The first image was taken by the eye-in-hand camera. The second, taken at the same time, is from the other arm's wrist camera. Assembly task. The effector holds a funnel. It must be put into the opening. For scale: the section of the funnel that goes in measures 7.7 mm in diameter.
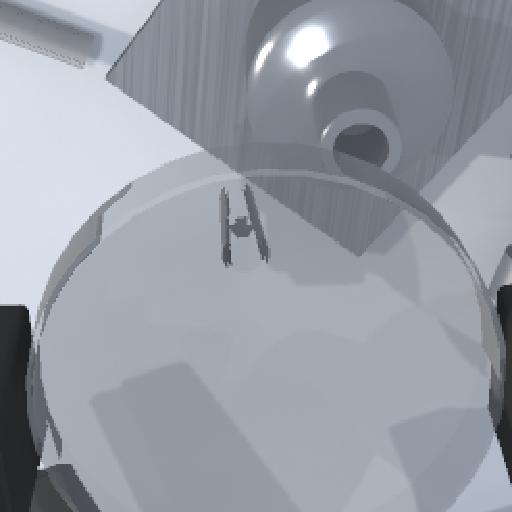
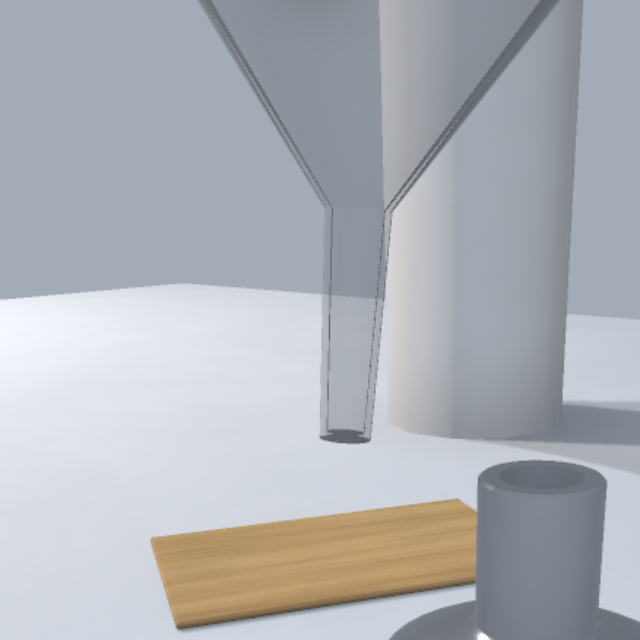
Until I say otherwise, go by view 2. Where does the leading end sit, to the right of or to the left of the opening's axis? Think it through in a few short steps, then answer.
Leading end at [345, 438], opening at [541, 476]
Gap along the axis ≈ 5.0 mm
Pushed straight in, it lands at [346, 478]
Its miss has a component of 195.2 px to the left
Scale that way ≈ 8.32 px/mm
Offset = 195.2 / 8.32 = 23.5 mm
Final answer: Left
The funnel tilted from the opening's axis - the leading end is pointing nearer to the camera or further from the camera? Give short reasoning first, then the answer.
If it were straight, the funnel would be seen about 76° from end-on
It's seen about 80° from end-on
Its tail end leans 80 - 76 = 4° further from the camera, so its leading end points nearer to the camera
Final answer: Nearer
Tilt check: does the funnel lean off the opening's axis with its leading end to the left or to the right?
Left
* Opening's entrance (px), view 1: [361, 150]
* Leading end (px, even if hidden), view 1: [236, 197]
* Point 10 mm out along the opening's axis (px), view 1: [366, 173]
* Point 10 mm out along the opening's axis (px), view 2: [545, 393]
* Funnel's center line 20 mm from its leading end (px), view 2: [355, 265]
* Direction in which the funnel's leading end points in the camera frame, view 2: [-0.06, 0.96, 0.27]
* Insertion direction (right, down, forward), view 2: [0.03, 0.94, 0.34]
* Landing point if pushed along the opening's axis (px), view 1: [236, 185]
